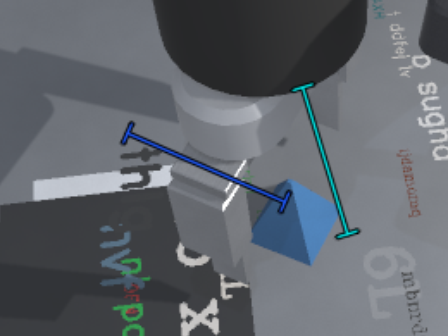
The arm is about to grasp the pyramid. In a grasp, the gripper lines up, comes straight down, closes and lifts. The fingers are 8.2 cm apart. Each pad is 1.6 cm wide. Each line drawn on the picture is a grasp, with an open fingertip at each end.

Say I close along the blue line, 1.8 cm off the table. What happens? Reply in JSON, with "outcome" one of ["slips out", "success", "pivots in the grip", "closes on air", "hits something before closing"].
{"outcome": "hits something before closing"}
